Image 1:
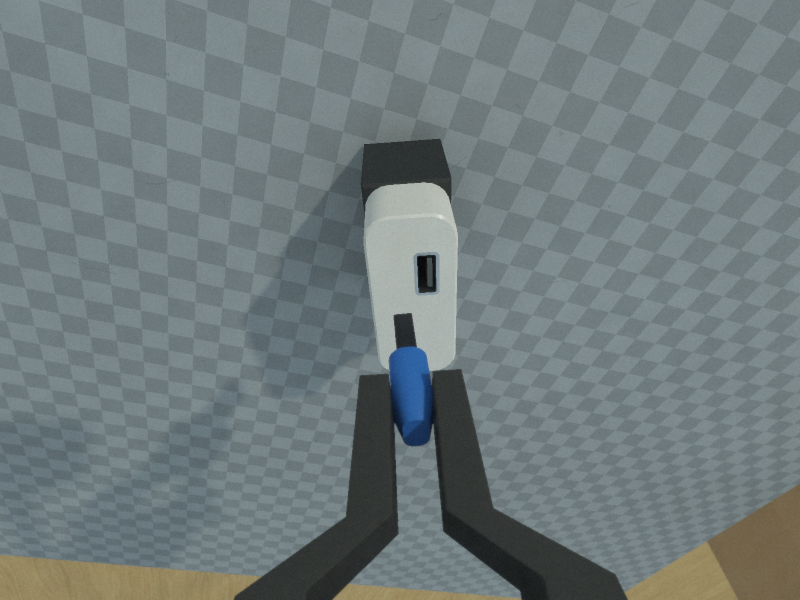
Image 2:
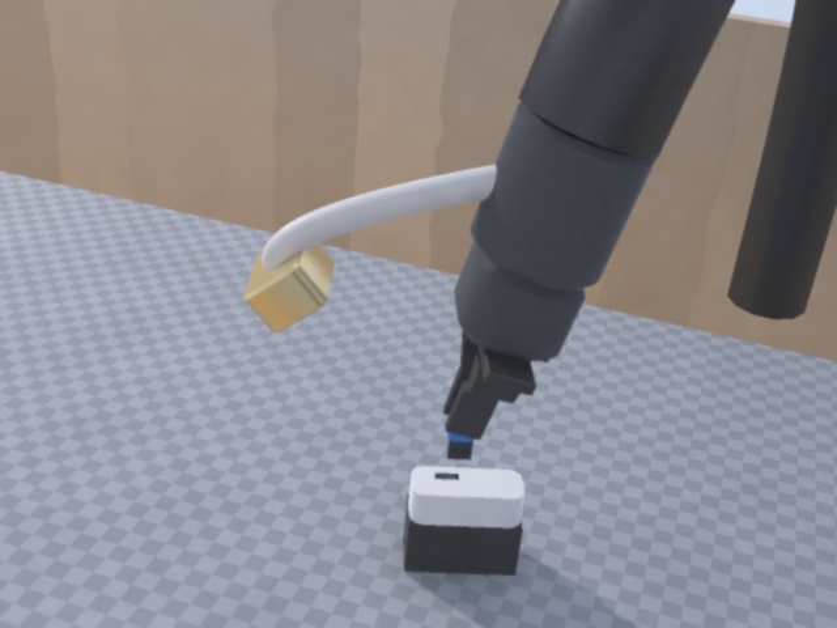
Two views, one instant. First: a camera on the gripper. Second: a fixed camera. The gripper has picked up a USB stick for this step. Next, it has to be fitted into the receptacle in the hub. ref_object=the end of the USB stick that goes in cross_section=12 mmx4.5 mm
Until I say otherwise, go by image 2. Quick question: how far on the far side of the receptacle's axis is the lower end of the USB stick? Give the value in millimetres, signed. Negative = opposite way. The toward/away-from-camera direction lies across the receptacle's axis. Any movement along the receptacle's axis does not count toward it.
-6.6
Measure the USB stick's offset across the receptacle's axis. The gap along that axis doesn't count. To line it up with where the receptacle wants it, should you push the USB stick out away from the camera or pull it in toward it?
Push out
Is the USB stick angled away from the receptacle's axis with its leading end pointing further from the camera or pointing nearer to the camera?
nearer
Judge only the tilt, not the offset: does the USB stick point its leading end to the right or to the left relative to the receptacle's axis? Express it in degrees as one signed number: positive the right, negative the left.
0
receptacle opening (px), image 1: [426, 274]
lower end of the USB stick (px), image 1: [403, 331]
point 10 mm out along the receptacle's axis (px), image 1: [429, 297]
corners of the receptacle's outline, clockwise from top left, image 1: [416, 255], [435, 254], [436, 291], [418, 293]
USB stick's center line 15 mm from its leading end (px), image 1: [409, 377]
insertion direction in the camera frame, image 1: [-0.03, -0.63, 0.78]
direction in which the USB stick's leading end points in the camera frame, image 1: [-0.08, -0.62, 0.78]
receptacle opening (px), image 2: [446, 476]
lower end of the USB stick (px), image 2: [458, 457]
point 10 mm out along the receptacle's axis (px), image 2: [448, 460]
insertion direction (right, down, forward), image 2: [-0.08, 0.87, 0.49]
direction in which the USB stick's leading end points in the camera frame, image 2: [-0.08, 0.89, 0.45]
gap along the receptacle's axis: 17.9 mm
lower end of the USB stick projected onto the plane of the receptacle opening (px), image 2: [455, 485]
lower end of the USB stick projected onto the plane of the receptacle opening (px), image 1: [401, 287]
